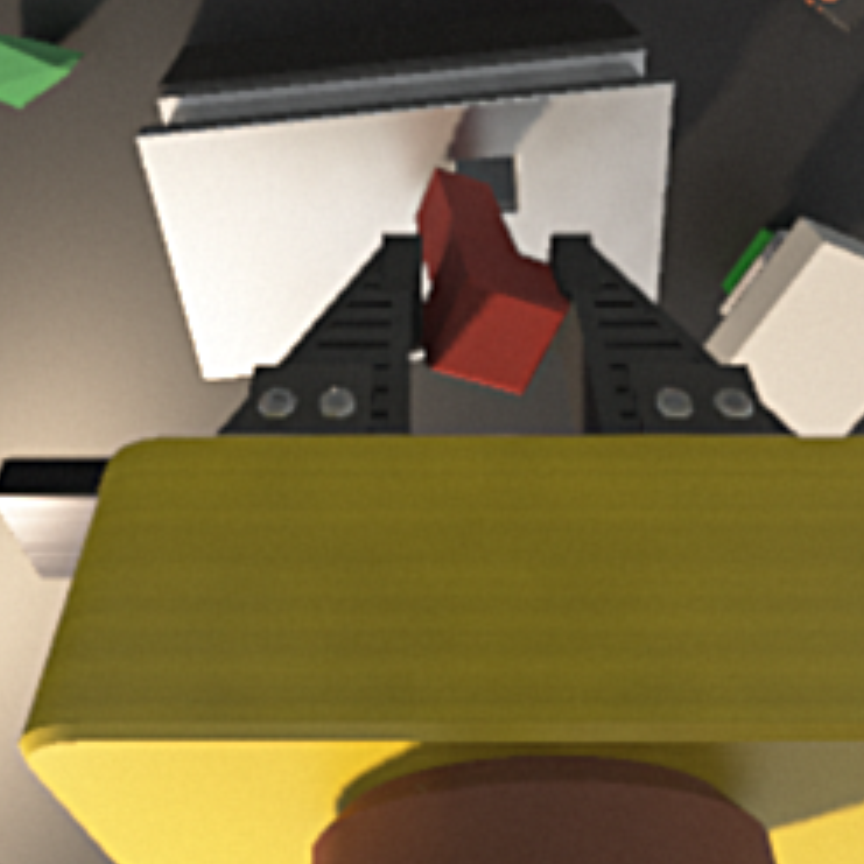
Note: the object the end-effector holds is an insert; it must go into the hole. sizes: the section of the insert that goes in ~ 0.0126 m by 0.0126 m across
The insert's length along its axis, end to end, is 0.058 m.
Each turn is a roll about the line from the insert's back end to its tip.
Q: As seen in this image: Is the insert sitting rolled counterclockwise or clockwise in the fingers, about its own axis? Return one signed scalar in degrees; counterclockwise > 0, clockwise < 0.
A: -22
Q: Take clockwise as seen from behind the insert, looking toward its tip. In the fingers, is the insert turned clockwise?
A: yes
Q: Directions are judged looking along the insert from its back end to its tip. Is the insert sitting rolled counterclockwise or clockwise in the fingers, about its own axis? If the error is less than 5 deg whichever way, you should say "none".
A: clockwise
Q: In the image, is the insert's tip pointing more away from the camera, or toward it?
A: away
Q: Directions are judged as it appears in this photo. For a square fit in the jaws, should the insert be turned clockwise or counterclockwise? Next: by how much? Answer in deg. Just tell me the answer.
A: 22 deg counterclockwise
